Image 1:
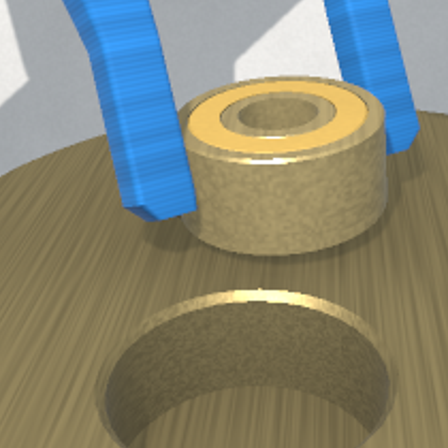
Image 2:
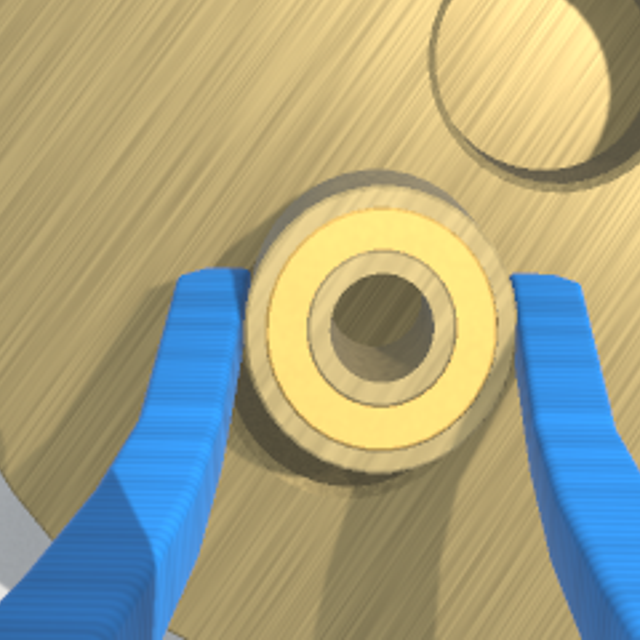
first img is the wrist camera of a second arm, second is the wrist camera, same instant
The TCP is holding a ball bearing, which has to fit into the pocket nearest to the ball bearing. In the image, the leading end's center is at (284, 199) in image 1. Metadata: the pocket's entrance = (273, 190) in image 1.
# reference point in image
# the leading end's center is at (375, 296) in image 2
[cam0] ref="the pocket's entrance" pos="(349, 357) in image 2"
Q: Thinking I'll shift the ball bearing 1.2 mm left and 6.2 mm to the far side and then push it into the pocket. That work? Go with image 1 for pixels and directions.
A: No. Swing the ball bearing's rear end 3 degrees right, pivoting on its leading end. Then make that move, and push it straight in.
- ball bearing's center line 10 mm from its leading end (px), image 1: (278, 116)
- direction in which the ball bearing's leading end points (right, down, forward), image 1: [0.05, 0.94, 0.34]
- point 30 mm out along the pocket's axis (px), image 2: (336, 491)
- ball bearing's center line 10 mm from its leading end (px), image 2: (381, 326)
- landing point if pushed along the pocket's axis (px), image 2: (375, 291)
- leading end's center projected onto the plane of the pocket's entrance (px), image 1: (284, 215)
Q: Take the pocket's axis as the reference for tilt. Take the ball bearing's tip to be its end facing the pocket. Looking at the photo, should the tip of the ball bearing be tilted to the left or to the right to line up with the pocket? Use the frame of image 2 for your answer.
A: To the right.
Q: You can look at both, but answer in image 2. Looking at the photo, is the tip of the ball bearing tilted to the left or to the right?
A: To the left.
